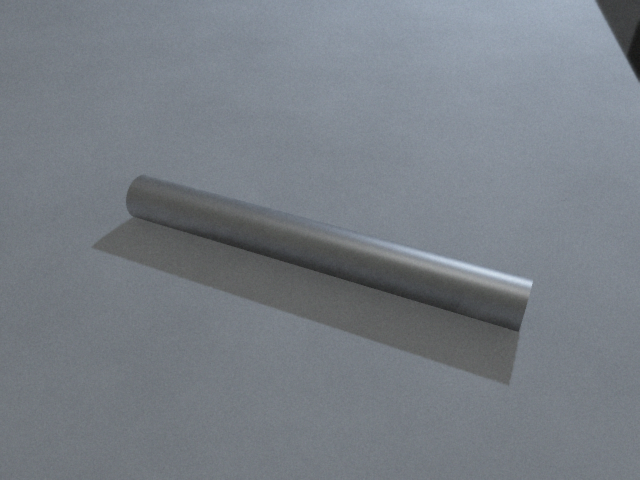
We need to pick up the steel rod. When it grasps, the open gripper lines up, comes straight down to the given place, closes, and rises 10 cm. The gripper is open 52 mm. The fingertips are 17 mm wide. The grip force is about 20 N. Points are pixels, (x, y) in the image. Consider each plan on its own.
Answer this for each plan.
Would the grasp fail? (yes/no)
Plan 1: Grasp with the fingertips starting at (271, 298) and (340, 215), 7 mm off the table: no
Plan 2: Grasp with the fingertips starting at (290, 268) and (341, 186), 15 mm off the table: yes
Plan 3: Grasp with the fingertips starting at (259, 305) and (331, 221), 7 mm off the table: no
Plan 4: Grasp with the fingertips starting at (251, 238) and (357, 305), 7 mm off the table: yes
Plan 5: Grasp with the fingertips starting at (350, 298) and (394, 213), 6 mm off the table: no
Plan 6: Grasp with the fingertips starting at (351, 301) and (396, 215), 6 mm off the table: no
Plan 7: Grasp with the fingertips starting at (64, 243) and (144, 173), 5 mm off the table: yes
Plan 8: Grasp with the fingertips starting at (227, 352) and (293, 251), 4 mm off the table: yes
